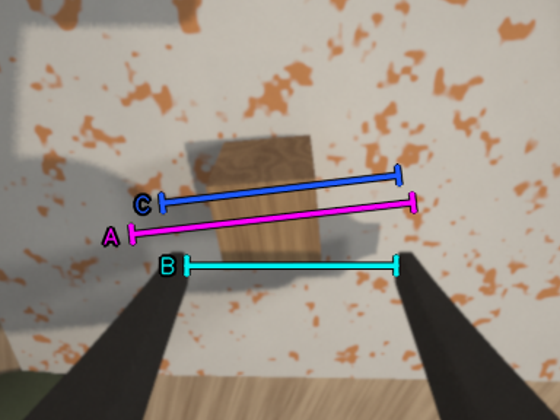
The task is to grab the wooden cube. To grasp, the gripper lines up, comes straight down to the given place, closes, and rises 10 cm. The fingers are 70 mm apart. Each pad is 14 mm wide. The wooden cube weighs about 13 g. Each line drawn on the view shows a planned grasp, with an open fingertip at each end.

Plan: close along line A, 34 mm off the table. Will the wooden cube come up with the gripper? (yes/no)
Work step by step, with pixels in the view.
Open fingertips: [132, 234] and [413, 202]
Way in: clear.
Between the pads: nothing. They close 6 mm short of it.
Answer: no
